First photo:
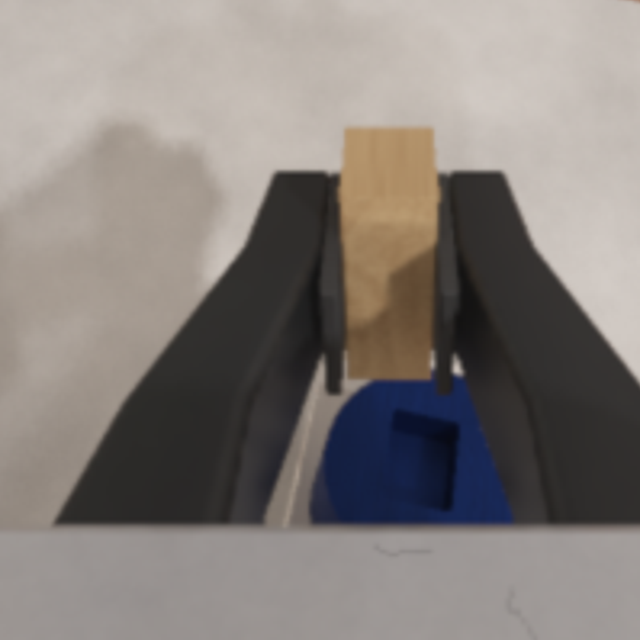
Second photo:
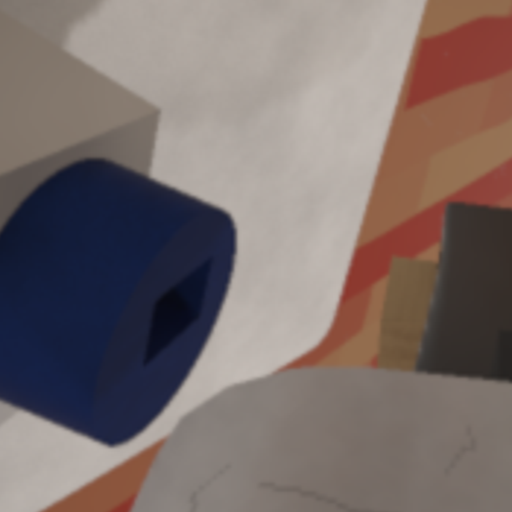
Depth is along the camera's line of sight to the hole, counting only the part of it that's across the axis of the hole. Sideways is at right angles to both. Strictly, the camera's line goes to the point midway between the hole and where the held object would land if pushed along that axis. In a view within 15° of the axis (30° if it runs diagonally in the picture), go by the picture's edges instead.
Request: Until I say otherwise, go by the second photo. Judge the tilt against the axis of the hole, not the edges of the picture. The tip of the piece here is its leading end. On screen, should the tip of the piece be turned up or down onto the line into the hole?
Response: up
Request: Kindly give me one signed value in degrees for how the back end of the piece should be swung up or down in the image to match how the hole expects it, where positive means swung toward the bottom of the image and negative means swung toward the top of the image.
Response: +17°
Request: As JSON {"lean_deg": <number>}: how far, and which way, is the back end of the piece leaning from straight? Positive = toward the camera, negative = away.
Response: {"lean_deg": -2}
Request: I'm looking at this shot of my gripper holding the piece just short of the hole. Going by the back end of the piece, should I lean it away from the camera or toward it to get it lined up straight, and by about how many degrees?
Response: Toward the camera, 2°
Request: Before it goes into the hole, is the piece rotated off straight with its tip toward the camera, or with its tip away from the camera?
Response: It's rotated with its tip toward the camera.
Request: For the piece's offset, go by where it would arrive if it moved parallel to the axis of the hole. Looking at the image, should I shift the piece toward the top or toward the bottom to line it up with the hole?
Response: Shift it toward the bottom of the image.
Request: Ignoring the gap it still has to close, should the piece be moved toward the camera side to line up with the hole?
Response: No
